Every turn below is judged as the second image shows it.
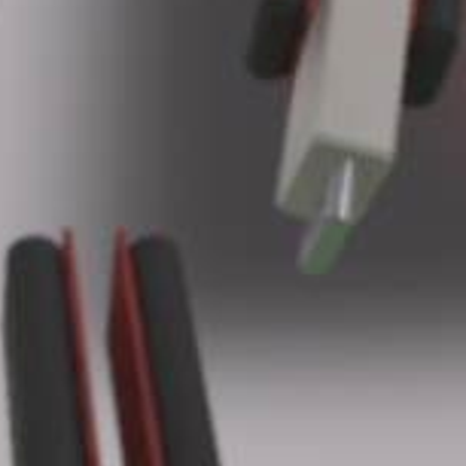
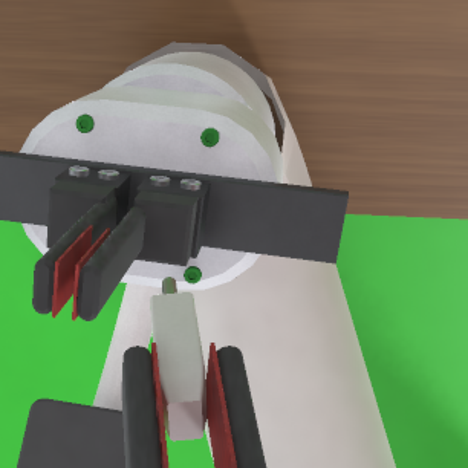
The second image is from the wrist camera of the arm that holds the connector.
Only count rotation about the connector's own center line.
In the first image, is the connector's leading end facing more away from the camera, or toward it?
Toward
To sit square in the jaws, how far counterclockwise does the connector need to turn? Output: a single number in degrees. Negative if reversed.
-6.8
